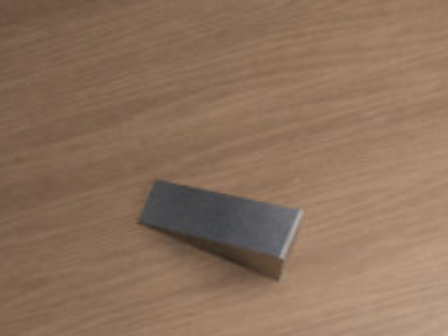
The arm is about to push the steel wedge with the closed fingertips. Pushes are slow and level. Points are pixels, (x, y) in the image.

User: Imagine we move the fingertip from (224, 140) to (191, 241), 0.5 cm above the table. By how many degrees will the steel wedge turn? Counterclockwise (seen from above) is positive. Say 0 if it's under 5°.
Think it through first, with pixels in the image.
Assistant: In the image, it goes mostly down.
The center of mass is at (237, 231). Projected to the push's height, it's at (237, 237).
The push's line passes left of the center of mass.
Pushing down, left of the center of mass, turns it counterclockwise.
Answer: 41
